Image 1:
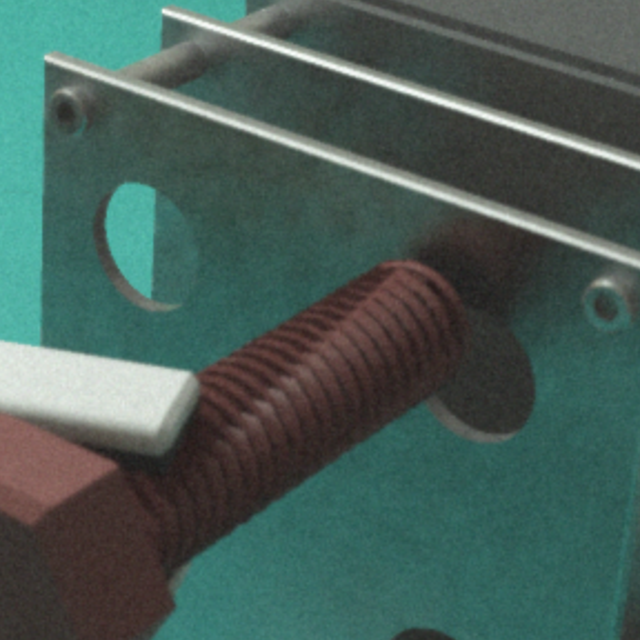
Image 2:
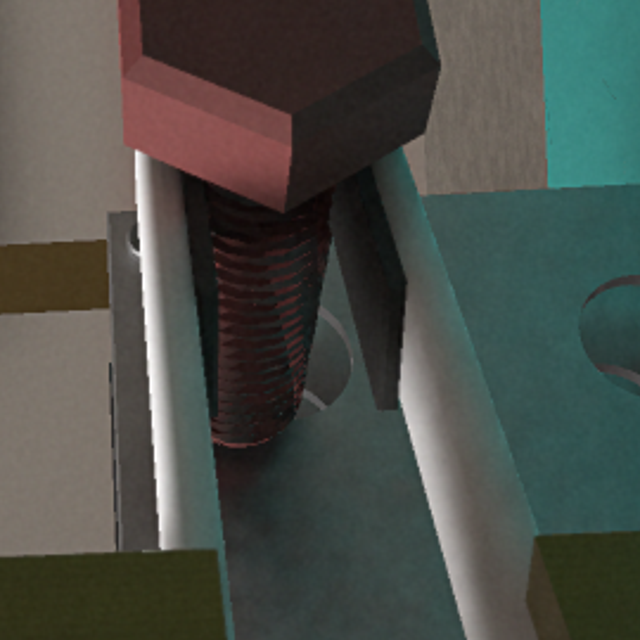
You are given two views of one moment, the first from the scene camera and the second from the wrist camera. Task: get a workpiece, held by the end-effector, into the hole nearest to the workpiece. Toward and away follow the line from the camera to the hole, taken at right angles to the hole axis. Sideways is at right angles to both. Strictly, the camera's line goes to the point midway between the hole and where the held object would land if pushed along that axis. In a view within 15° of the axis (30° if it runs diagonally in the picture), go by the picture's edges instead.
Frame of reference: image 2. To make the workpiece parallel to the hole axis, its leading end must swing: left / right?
right

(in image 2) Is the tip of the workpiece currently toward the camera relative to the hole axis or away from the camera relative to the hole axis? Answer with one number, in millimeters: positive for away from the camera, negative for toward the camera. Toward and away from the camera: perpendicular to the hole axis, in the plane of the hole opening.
-7

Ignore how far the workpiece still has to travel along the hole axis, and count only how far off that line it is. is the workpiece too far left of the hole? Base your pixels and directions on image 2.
yes

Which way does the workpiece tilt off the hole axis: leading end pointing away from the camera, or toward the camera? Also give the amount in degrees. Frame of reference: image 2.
1 degree away
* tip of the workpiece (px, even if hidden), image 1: (416, 322)
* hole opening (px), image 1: (472, 374)
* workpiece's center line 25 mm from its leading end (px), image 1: (282, 408)
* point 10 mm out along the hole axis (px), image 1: (424, 406)
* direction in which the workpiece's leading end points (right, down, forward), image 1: [0.60, -0.37, 0.71]
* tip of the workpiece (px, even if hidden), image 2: (235, 385)
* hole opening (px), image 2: (282, 355)
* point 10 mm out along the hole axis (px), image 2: (285, 313)
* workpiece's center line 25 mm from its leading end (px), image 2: (246, 276)
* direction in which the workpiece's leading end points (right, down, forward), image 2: [0.02, 0.63, 0.78]
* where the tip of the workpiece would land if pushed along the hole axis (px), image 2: (234, 401)
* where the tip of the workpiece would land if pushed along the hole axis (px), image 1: (435, 310)

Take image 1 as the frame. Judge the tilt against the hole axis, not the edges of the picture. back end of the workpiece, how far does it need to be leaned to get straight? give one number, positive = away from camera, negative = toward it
-2°
